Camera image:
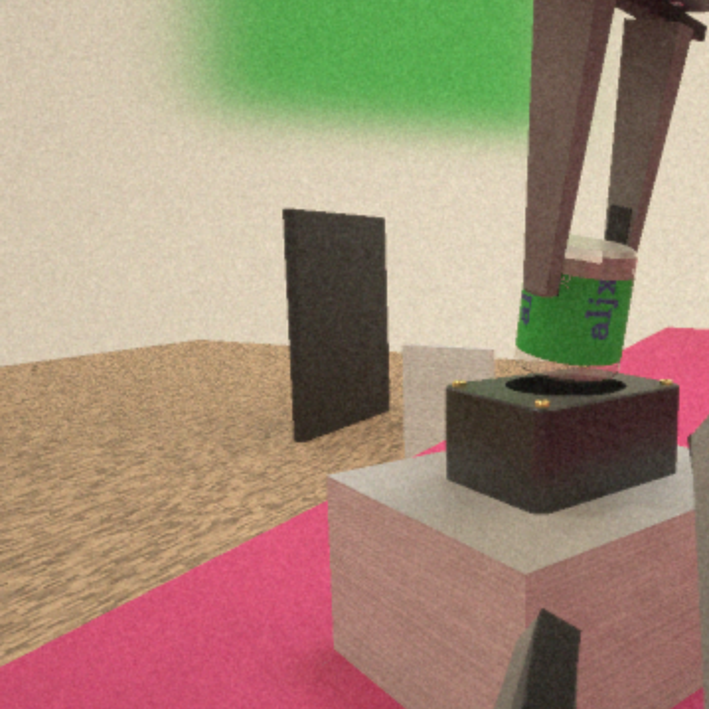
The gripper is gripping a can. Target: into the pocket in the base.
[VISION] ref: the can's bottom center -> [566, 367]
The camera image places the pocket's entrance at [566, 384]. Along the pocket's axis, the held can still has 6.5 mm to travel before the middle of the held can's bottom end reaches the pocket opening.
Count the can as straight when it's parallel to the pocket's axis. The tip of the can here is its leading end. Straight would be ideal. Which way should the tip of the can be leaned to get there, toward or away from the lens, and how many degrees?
Toward the lens, 8°
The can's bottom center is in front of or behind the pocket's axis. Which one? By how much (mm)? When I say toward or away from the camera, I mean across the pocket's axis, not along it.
Can't tell exactly from this view: somewhere between 15.0 mm in front and 3.0 mm behind. A closer look or another angle would help.
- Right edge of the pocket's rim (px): [626, 385]
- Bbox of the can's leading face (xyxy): [518, 353, 612, 383]
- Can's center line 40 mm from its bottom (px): [581, 265]
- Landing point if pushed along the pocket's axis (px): [566, 384]
